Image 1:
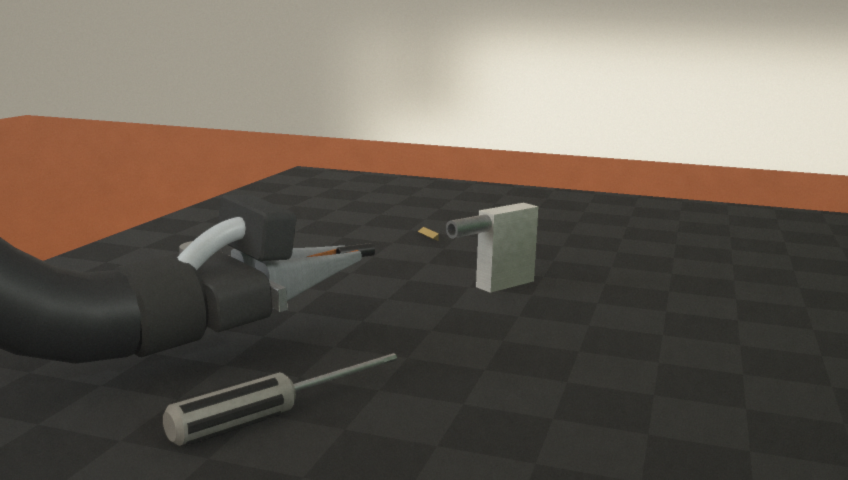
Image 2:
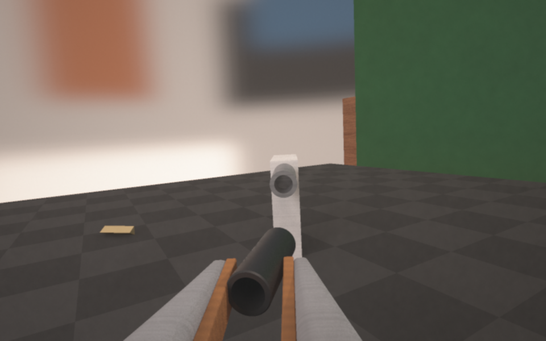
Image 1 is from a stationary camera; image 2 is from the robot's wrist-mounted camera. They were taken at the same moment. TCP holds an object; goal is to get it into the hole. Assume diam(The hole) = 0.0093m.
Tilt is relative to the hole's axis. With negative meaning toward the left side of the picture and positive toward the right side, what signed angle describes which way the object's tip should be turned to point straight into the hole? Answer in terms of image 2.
-11°
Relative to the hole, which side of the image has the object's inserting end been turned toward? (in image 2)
Right
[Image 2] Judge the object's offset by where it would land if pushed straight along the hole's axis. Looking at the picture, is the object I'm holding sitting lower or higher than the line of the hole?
lower
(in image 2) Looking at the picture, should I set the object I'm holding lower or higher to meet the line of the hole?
higher
